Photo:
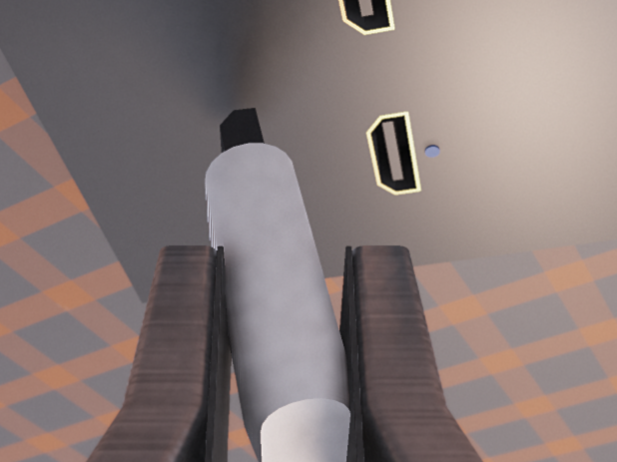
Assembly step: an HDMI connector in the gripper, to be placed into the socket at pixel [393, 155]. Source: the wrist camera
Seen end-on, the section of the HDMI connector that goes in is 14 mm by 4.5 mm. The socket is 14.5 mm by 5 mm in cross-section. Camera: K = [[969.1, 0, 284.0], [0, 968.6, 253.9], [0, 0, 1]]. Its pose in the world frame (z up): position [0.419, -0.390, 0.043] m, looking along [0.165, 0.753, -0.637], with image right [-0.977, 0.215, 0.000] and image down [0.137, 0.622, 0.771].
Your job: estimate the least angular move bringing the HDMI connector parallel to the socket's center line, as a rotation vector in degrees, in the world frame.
[-1, 11, 0]
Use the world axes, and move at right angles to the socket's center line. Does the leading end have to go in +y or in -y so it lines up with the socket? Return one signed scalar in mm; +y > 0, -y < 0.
+12
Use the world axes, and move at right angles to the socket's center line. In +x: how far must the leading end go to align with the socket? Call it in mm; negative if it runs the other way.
-19
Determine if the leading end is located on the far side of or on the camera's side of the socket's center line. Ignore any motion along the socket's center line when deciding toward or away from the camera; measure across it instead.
camera's side
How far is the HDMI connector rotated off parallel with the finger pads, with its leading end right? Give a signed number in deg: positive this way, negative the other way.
-10.4
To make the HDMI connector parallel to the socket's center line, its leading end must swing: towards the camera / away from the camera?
towards
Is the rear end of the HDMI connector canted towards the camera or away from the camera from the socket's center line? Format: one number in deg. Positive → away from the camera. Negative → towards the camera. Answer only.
-2.4
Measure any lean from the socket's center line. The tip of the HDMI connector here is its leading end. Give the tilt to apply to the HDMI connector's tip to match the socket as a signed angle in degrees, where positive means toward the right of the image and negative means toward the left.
+10.5°
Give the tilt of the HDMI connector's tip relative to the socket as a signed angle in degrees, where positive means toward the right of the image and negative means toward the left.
-10.5°
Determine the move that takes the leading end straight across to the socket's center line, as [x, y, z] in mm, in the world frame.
[-18.6, 11.8, 0.0]
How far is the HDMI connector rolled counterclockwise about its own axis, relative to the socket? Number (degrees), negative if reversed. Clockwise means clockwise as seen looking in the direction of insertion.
-12.4
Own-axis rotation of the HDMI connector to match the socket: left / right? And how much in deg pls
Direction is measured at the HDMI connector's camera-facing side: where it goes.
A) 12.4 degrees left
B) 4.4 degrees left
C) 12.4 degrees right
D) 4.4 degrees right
A
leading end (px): [238, 151]
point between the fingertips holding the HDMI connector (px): [284, 304]
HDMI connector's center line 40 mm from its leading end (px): [299, 416]
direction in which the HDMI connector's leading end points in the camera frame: [-0.18, -0.73, 0.66]
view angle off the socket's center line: 45.0 degrees
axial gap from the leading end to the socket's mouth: 7 mm
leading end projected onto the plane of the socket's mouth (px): [240, 114]
